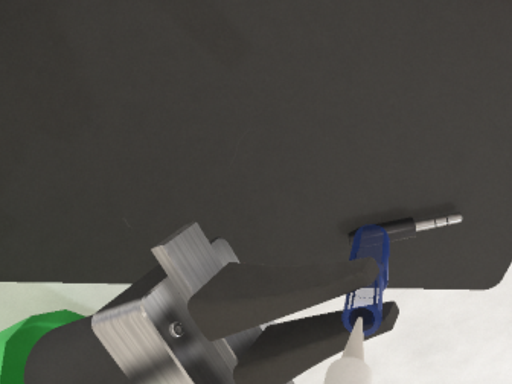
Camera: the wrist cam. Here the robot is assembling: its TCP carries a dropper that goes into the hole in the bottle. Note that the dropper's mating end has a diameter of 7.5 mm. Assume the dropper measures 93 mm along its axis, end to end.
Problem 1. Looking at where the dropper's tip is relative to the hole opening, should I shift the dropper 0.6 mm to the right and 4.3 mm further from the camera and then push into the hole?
Not yet. Tilt the dropper's rear end 3° nearer to the camera, pivoting on its tip. Then make that move, and guide it straight in.
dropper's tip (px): (359, 319)
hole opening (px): (361, 319)
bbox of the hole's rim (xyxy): [348, 307, 374, 331]
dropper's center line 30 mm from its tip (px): (349, 379)
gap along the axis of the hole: 8.6 mm
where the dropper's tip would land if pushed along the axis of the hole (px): (361, 306)
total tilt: 3°
